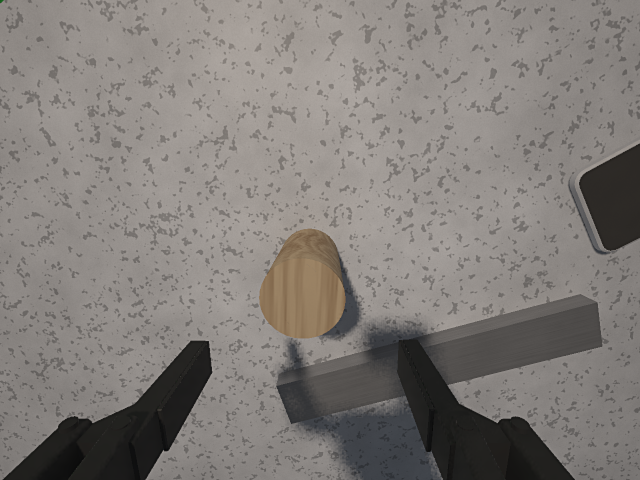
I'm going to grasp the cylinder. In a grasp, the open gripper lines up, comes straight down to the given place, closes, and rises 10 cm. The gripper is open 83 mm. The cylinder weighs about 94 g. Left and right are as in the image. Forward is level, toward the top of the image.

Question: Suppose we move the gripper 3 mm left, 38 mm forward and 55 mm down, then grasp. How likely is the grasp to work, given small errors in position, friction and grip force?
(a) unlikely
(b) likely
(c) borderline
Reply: a

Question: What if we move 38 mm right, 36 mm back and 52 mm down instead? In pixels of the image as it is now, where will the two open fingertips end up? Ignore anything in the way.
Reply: [305, 357] and [434, 357]

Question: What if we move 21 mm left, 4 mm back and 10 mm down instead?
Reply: [175, 351] and [348, 351]

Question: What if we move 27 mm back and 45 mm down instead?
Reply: [241, 351] and [376, 350]

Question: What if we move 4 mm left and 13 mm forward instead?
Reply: [199, 330] and [390, 330]
